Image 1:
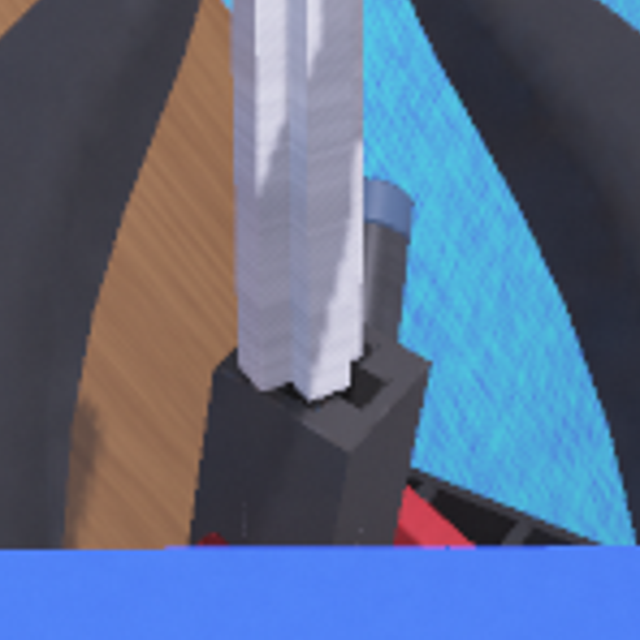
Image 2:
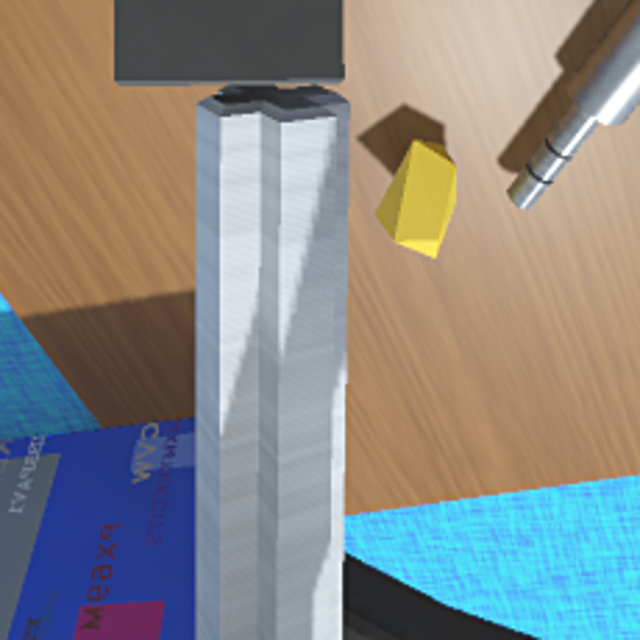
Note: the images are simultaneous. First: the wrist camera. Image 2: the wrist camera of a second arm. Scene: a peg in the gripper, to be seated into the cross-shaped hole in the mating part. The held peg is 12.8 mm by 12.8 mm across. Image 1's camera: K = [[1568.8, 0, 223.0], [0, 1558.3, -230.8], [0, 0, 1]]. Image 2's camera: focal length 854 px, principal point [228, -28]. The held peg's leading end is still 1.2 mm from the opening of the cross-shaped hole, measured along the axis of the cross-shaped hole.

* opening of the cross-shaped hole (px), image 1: [324, 362]
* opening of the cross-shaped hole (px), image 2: [231, 81]
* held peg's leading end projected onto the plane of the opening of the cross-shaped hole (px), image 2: [273, 80]
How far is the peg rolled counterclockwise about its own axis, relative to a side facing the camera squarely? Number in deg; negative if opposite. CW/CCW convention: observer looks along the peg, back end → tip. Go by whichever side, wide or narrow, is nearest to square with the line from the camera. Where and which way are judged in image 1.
30
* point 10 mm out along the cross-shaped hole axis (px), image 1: [337, 292]
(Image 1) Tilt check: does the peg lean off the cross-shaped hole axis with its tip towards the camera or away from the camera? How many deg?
5 deg towards
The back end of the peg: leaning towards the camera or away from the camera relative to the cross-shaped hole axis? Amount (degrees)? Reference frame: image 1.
5 deg away
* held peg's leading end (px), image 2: [273, 94]
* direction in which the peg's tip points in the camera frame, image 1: [0.02, 0.96, 0.27]
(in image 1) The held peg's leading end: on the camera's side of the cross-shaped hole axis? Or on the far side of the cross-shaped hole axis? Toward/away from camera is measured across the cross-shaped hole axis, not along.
camera's side
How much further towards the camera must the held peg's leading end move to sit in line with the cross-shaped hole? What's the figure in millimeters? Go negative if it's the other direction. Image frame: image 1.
-2.8
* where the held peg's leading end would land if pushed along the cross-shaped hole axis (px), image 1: [298, 375]
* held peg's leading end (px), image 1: [300, 366]
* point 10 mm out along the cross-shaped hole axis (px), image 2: [232, 196]
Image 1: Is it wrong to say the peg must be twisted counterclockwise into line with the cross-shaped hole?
No
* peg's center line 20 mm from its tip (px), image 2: [271, 309]
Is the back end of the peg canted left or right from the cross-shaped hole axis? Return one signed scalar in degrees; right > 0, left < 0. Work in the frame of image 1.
-9
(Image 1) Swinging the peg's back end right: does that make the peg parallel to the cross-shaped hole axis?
yes
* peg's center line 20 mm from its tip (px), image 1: [299, 208]
